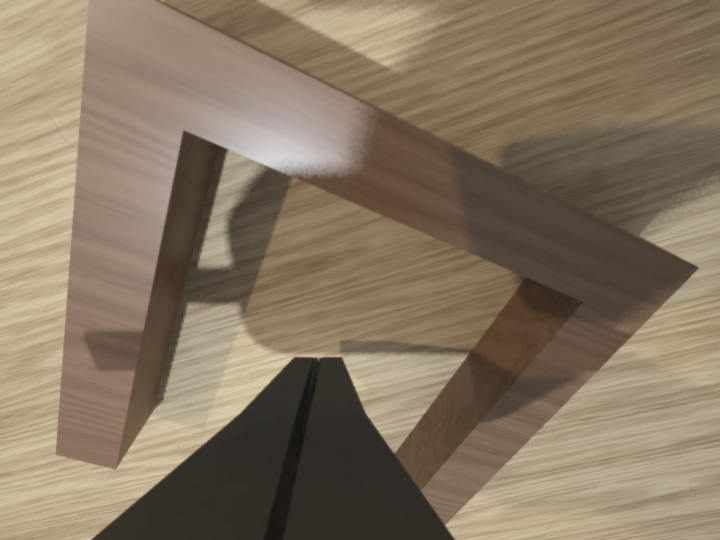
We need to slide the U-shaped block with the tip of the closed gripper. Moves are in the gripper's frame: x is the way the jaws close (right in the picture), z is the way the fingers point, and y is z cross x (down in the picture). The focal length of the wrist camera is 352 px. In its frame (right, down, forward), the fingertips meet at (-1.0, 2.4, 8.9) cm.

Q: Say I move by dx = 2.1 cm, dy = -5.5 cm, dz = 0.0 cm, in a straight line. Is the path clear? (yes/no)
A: no
